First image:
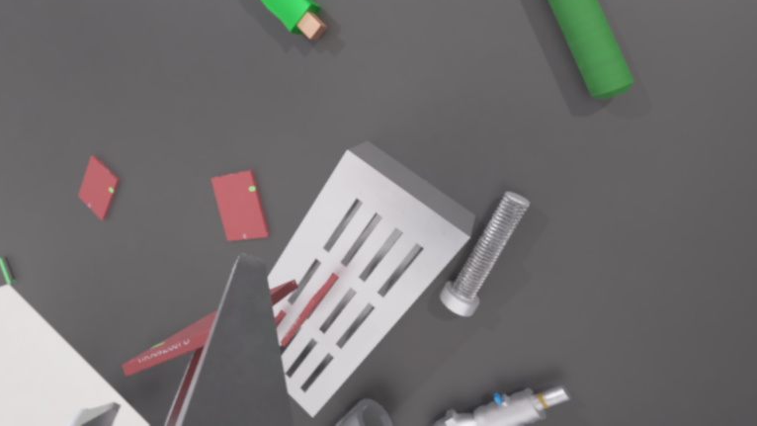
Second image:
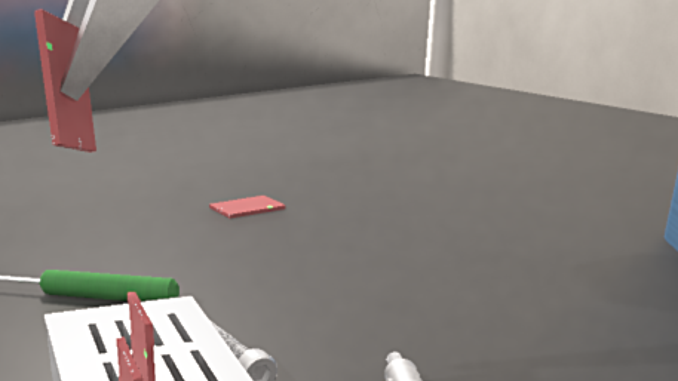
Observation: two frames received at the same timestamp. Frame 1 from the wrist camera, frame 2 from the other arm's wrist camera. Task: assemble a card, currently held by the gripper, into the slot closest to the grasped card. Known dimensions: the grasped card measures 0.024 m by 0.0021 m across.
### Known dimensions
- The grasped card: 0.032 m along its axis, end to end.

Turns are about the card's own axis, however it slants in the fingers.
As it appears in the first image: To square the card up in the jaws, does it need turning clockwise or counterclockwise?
Counterclockwise
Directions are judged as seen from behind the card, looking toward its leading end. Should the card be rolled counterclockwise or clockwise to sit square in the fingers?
Counterclockwise
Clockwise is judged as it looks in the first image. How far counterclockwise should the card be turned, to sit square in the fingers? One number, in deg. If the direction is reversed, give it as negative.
28.7
